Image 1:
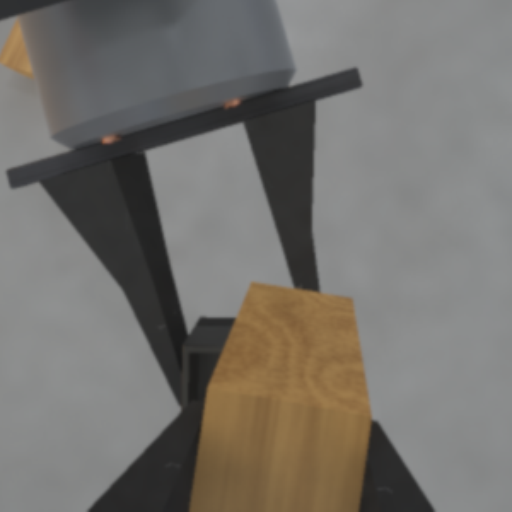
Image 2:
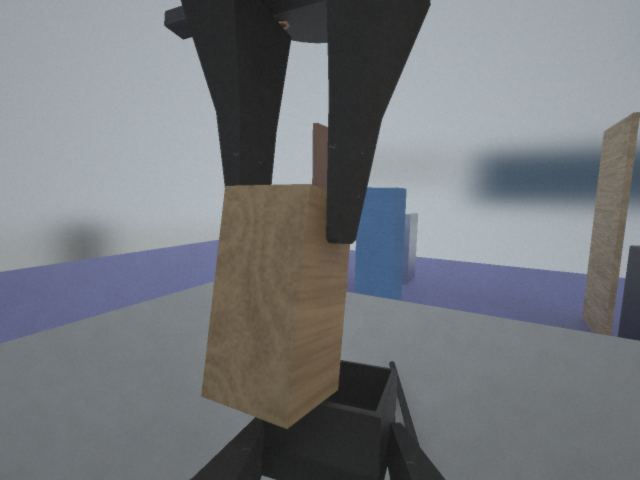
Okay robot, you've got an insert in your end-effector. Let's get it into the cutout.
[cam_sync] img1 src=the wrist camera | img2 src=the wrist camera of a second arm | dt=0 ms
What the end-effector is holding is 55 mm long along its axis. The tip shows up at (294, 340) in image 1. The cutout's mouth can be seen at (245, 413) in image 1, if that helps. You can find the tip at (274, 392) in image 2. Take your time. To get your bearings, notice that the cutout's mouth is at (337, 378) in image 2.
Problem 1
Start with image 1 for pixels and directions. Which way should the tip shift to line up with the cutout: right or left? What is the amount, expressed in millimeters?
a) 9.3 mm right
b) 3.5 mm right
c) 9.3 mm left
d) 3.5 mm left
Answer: c
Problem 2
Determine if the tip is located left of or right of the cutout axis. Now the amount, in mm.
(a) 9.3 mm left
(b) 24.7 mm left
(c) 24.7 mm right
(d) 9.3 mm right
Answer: d
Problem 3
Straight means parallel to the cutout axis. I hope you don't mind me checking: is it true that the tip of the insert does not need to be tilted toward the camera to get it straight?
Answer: Yes
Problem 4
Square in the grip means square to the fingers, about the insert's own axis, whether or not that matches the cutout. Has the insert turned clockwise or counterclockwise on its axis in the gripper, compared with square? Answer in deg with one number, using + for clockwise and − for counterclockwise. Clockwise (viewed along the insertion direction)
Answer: 3
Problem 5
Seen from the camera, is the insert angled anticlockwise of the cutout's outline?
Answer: No
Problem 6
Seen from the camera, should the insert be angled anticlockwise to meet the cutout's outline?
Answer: Yes
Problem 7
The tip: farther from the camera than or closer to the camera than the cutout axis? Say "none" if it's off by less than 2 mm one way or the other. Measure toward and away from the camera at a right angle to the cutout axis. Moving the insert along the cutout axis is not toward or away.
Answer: closer
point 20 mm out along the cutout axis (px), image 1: (235, 458)
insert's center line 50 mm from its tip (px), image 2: (291, 212)
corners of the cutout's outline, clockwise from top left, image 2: (271, 389), (311, 356), (391, 369), (375, 411)
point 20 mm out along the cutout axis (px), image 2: (340, 315)
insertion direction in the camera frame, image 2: [-0.05, 1.00, -0.02]
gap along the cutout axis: 1.2 mm
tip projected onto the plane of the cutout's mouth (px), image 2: (273, 397)
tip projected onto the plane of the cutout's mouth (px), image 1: (294, 339)
